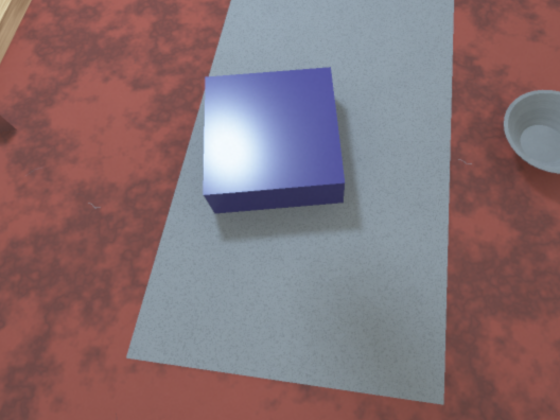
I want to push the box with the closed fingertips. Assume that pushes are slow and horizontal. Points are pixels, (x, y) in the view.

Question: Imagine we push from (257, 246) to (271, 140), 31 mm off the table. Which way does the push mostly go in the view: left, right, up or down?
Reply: up

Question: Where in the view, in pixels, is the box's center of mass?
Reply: (273, 139)

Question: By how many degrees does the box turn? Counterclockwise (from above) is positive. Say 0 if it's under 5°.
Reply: 0
